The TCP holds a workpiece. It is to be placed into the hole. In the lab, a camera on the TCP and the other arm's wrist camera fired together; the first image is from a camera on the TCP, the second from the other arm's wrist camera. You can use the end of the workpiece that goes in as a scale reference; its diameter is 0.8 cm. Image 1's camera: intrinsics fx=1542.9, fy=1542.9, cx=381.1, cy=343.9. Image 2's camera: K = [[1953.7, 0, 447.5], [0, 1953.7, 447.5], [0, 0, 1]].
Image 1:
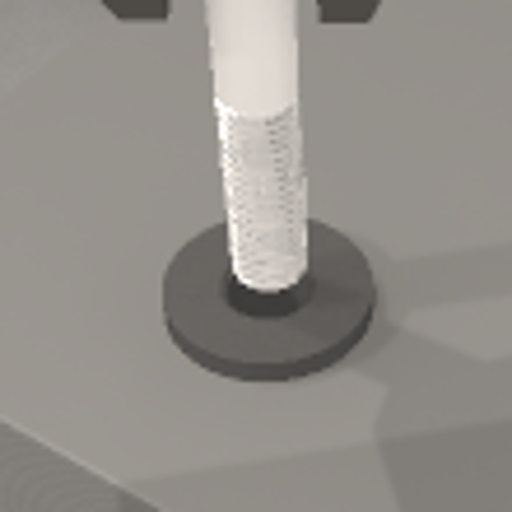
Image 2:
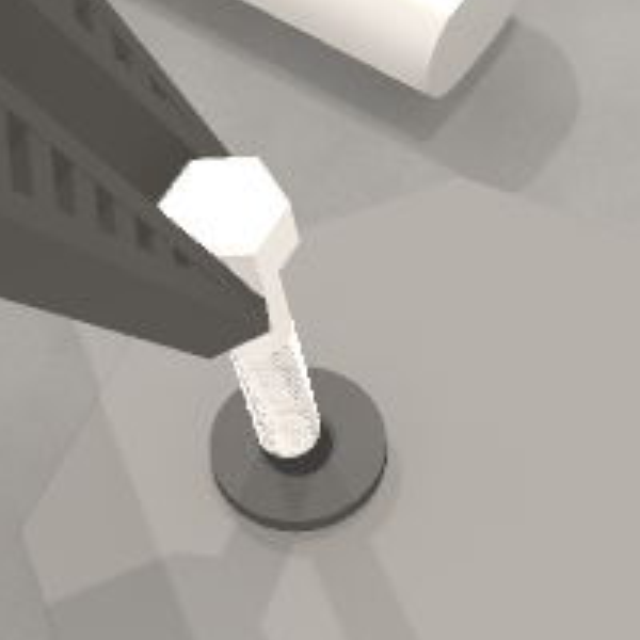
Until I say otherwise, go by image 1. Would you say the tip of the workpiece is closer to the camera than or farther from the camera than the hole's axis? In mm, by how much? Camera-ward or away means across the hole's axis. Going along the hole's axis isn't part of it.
closer, 1 mm
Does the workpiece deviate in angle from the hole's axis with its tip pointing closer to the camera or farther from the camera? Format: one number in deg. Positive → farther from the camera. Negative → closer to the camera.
5
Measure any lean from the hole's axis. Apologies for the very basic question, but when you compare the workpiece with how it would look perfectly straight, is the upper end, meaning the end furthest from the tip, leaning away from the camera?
No
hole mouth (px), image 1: [268, 285]
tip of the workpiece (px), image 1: [270, 264]
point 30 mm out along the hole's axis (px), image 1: [253, 57]
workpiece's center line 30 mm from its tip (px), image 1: [253, 44]
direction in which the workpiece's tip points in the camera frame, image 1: [-0.01, 0.62, 0.79]
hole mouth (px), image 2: [297, 442]
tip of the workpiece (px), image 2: [289, 431]
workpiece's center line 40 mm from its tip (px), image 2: [235, 254]
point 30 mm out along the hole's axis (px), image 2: [281, 314]
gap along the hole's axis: 4 mm
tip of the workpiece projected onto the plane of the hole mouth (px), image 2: [291, 446]
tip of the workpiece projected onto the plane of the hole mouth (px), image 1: [271, 290]
